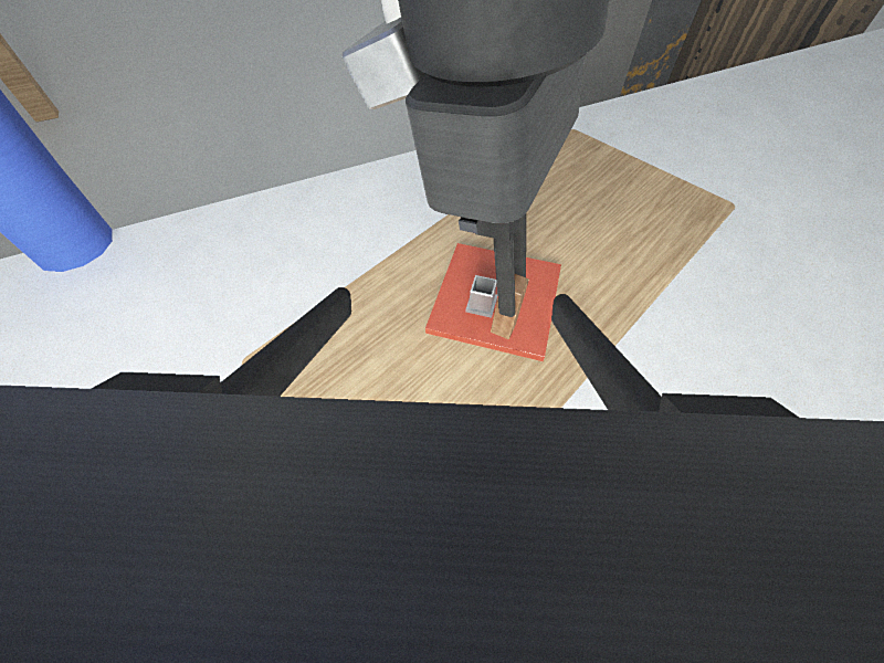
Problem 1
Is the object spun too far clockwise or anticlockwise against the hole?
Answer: clockwise

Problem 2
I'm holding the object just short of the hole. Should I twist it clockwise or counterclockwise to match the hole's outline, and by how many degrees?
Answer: Counterclockwise, 9 degrees.

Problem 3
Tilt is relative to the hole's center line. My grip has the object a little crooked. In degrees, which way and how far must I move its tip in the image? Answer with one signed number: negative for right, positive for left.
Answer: -2°

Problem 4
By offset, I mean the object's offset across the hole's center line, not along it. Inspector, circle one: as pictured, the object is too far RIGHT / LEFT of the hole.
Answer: Right

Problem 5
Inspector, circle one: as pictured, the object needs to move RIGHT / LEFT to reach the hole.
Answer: Left

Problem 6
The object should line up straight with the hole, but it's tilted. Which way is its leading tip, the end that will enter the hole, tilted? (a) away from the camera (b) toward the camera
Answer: a

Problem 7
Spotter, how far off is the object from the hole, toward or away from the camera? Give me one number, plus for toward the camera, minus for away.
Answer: +40.0 mm
